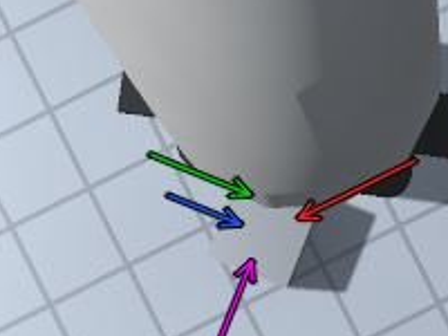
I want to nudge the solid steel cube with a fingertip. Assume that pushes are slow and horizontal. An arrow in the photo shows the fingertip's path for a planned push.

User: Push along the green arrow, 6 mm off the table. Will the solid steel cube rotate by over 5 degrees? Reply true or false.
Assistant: true
